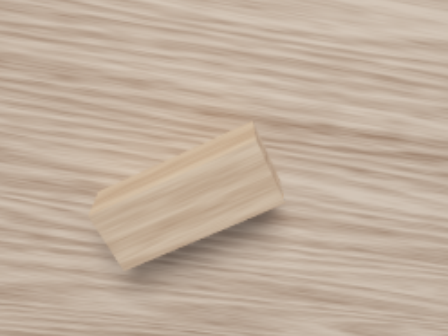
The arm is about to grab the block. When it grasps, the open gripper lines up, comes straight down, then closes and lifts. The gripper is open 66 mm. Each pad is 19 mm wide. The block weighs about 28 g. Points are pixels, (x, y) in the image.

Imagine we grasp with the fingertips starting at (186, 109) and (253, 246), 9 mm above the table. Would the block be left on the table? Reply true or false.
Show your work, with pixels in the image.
Way in: clear.
The fingers overlap it by 14 mm from their tips.
Width at the pads: 27 mm
Once gripped, the pads press on it head-on.
Weight: about 28 g
Center of mass: (187, 197), 15 mm horizontally from the middle of where it's gripped
The pads can hold that.
Answer: false
